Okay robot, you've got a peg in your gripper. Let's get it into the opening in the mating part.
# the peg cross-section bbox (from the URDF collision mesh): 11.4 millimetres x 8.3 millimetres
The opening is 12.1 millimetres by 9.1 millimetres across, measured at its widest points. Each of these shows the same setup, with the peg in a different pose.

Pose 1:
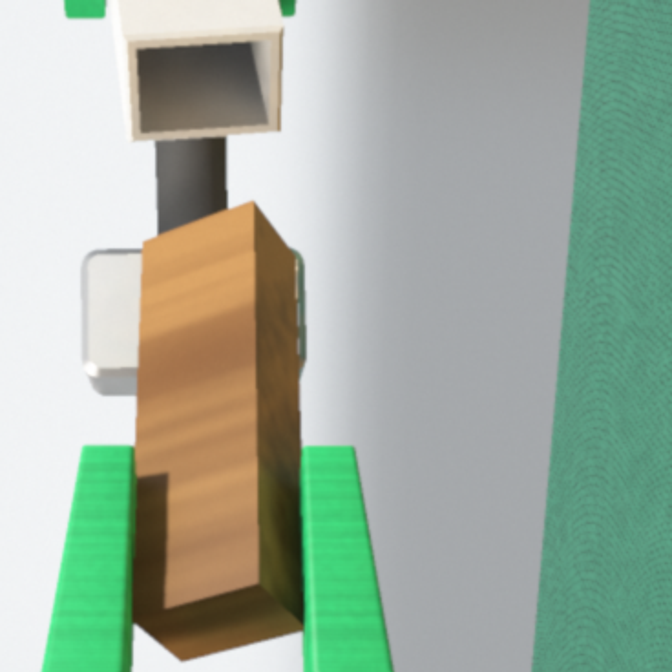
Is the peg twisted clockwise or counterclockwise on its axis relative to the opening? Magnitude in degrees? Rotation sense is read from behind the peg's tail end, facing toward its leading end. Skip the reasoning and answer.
counterclockwise, 29 deg
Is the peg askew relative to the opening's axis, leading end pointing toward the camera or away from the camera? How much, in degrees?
toward, 7 deg
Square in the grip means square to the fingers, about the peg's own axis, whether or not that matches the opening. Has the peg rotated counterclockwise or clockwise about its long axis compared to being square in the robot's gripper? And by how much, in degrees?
counterclockwise, 29 deg
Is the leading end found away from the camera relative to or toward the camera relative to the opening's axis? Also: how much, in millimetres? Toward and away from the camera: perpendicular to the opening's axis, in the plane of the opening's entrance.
away, 9 mm
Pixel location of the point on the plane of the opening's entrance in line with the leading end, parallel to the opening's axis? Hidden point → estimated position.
(205, 168)
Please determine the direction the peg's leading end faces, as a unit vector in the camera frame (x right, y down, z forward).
[-0.01, -0.83, 0.56]

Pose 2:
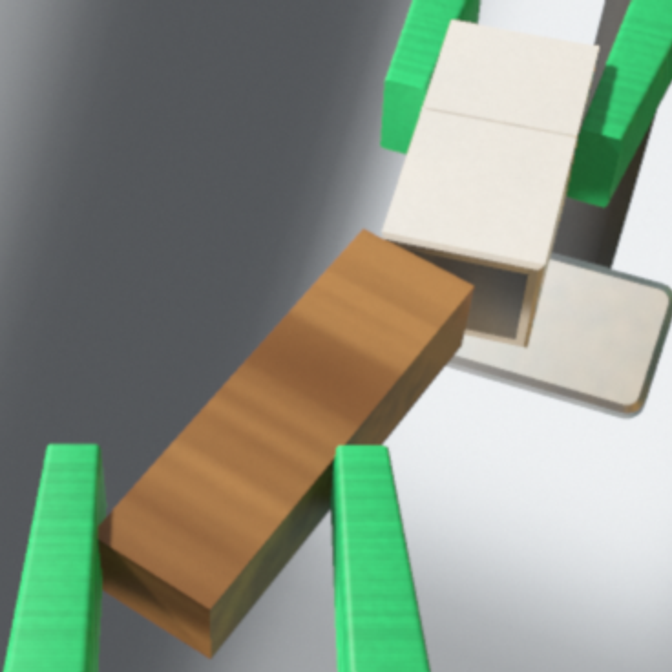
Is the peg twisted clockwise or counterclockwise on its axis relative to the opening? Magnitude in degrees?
clockwise, 2 deg
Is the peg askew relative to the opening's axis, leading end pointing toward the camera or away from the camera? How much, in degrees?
toward, 2 deg
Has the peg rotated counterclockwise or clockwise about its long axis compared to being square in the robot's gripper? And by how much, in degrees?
0 deg
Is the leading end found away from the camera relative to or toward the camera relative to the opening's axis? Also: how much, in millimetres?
toward, 2 mm
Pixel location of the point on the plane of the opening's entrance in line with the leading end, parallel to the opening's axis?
(418, 271)
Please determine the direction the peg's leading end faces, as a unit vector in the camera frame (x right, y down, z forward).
[0.57, -0.68, 0.45]

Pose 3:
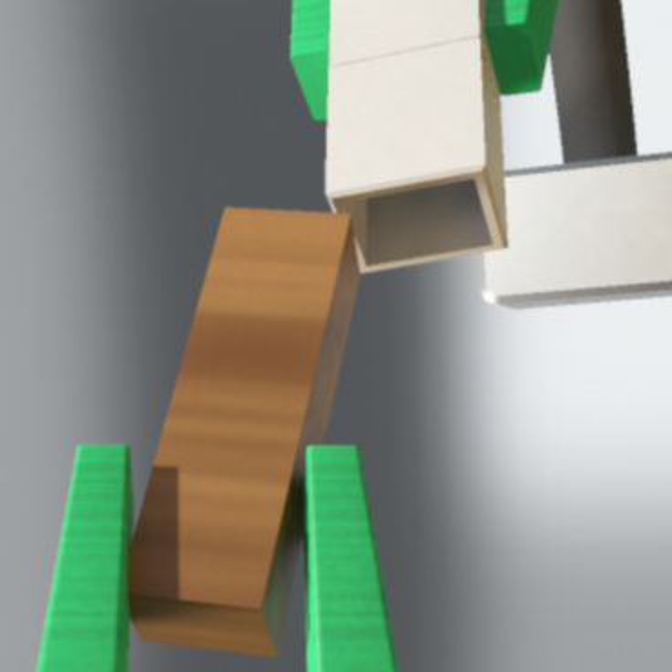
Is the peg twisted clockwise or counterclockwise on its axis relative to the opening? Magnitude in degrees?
clockwise, 9 deg
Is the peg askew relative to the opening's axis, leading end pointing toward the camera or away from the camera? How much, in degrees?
toward, 2 deg
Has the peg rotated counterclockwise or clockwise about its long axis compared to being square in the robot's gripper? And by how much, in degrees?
counterclockwise, 10 deg
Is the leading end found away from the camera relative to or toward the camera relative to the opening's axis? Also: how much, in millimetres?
toward, 2 mm
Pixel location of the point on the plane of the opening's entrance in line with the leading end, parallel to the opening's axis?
(295, 209)
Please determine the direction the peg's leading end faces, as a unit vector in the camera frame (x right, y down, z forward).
[0.21, -0.84, 0.49]

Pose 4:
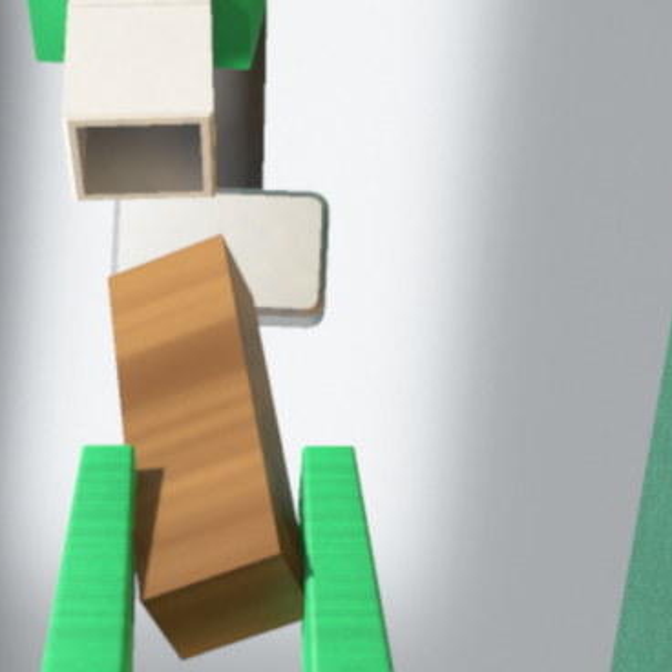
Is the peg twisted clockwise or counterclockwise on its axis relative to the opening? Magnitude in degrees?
counterclockwise, 20 deg
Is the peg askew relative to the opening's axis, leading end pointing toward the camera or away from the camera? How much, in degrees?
away, 8 deg
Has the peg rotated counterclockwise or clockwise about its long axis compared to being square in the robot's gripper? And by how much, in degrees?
counterclockwise, 22 deg
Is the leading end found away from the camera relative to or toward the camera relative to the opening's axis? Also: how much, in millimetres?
0 mm
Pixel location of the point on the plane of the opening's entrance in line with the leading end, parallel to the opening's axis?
(180, 158)
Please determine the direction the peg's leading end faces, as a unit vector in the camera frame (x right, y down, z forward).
[-0.12, -0.71, 0.69]
